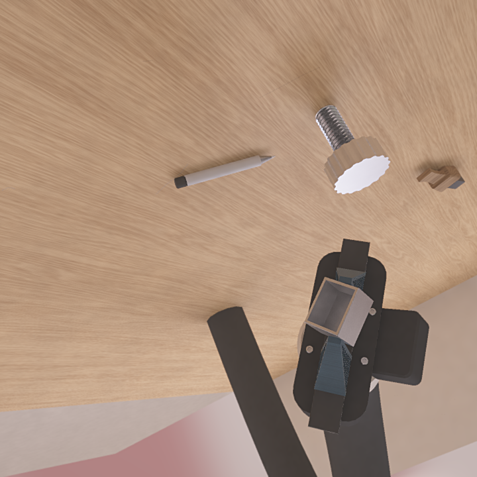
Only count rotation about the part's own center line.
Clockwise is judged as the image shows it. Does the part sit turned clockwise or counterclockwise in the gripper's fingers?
Clockwise
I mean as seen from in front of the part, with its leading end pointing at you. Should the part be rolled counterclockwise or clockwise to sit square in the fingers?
Counterclockwise
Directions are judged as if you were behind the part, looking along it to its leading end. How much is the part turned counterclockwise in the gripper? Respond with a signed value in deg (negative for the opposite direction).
15.7
